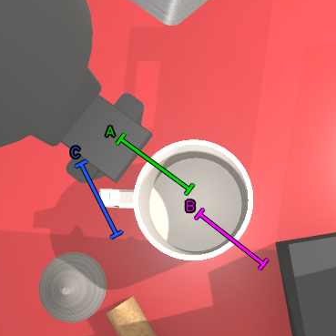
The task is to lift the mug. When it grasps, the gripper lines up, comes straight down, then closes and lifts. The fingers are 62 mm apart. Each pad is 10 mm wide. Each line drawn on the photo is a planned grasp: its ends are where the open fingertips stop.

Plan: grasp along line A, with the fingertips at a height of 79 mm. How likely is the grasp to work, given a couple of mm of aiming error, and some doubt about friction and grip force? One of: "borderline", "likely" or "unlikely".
unlikely
